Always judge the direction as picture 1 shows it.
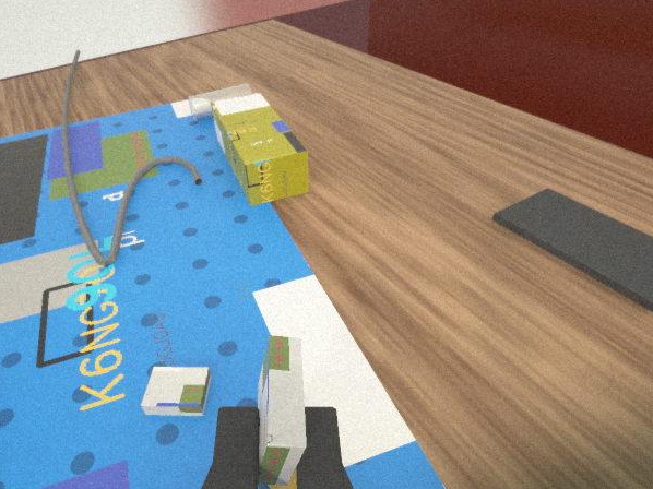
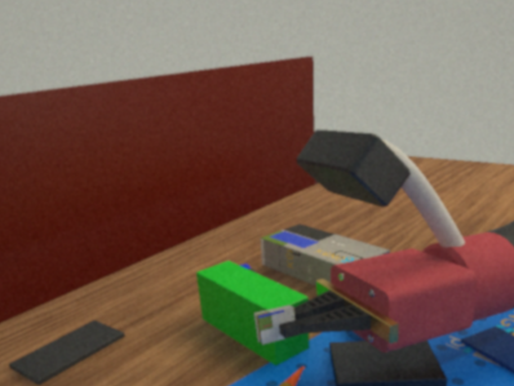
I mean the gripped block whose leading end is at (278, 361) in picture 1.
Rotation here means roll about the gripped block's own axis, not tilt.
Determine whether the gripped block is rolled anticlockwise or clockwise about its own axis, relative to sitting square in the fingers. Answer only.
clockwise
